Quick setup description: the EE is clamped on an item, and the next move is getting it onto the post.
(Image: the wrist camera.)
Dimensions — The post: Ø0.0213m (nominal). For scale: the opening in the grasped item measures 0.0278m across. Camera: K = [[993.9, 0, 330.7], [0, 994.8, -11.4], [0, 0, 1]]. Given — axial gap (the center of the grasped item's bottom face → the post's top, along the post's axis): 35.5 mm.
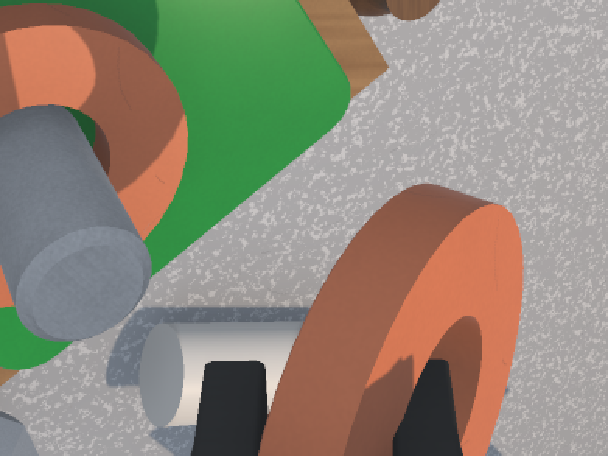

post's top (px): (89, 293)
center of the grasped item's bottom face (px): (372, 389)
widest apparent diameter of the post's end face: 119 px
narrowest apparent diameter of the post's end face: 84 px
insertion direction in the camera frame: [-0.47, -0.38, 0.80]
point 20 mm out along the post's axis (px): (129, 384)
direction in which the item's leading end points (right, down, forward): [-0.85, -0.19, 0.49]
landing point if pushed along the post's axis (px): (265, 239)
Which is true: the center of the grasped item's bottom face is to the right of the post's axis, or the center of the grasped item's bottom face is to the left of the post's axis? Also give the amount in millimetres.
27.5 mm right
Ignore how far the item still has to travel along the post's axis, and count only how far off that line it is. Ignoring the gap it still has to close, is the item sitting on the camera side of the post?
No
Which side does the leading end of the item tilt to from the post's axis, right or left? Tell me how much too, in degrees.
29 degrees left
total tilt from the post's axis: 30 degrees
